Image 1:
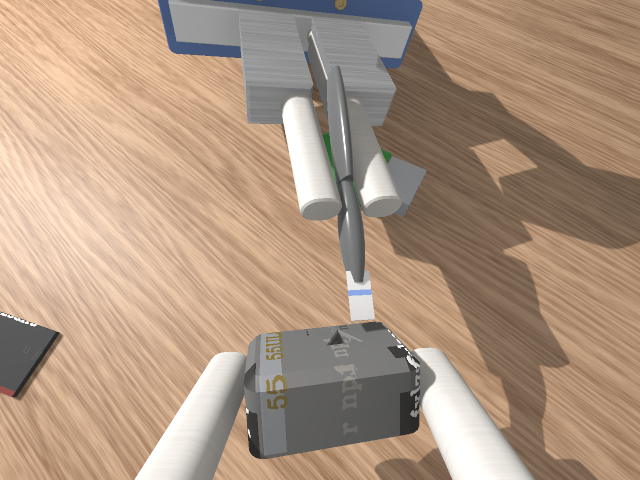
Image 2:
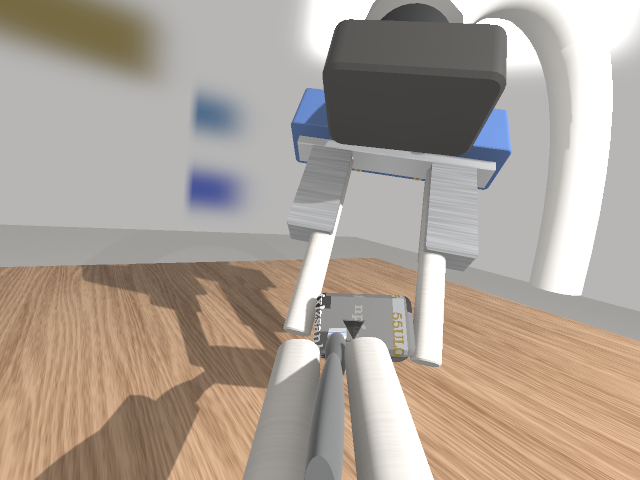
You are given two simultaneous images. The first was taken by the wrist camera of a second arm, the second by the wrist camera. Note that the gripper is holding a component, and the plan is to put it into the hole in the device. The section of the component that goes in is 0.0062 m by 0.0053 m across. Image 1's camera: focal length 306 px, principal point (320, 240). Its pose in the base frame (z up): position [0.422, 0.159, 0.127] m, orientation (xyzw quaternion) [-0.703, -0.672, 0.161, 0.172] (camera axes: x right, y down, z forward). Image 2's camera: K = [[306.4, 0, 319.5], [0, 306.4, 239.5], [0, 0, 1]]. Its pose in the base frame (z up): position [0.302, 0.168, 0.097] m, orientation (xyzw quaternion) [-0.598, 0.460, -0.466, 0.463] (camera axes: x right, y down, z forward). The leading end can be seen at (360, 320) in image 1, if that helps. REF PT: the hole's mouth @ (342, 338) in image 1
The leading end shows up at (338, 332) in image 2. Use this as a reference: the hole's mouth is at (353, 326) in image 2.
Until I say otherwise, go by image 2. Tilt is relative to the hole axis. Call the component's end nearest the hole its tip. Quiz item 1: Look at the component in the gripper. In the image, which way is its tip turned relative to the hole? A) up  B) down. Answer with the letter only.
A
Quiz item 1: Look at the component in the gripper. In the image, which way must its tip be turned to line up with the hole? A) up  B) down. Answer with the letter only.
B
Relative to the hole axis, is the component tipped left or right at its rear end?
Left
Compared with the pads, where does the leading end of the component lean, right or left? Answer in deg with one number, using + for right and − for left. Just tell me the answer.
3
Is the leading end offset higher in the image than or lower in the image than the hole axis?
Lower
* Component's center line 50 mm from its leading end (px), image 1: (341, 145)
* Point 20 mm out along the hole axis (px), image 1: (340, 255)
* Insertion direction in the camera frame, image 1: [0.03, 0.99, 0.14]
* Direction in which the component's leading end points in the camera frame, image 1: [0.08, 0.96, -0.29]
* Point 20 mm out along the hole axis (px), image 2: (356, 312)
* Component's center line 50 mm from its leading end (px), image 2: (331, 396)
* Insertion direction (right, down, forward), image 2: [0.04, 0.47, 0.88]
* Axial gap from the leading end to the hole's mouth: 3 mm
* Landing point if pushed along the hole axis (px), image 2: (338, 334)
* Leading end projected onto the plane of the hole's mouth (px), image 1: (360, 330)
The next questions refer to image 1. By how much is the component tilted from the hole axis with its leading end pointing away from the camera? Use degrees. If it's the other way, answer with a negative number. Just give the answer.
-25
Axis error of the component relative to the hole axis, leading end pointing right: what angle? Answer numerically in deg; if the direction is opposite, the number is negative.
5
